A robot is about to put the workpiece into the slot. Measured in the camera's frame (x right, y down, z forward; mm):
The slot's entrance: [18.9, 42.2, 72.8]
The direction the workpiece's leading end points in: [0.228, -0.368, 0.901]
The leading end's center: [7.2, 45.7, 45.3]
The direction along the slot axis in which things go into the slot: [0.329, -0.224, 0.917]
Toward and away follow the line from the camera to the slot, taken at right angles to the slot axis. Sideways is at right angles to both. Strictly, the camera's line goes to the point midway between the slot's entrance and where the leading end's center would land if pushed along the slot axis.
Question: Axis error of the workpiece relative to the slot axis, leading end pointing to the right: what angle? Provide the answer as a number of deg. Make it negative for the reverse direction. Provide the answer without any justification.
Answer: -6

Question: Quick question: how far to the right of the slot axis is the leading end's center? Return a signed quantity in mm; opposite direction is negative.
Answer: -2.2

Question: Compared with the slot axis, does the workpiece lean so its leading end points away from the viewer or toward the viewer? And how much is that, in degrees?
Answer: Toward, 8 degrees

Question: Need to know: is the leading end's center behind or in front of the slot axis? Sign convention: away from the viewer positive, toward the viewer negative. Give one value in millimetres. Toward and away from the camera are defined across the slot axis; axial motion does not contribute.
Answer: -3.0
